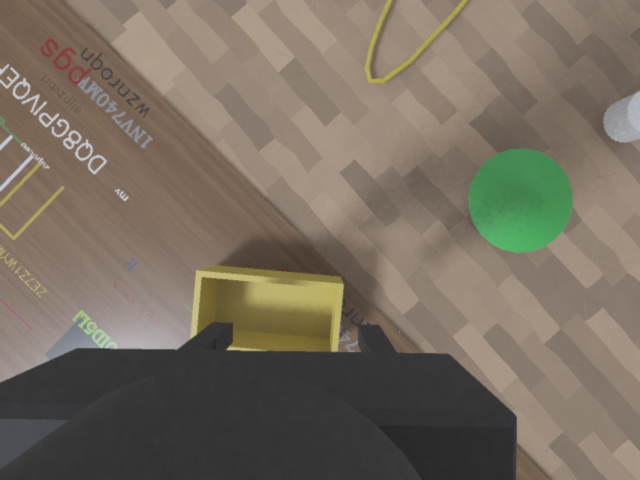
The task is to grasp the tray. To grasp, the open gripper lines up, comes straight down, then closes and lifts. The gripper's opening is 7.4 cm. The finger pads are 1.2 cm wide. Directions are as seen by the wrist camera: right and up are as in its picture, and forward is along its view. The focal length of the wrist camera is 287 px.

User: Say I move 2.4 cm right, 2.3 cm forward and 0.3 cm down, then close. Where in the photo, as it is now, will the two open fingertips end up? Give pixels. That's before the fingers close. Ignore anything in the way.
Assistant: (279, 326) and (389, 327)

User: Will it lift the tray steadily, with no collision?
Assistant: No.

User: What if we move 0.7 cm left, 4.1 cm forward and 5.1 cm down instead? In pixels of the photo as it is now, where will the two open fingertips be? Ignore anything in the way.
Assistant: (240, 382) and (341, 384)

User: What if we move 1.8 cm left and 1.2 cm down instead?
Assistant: (203, 352) and (327, 353)
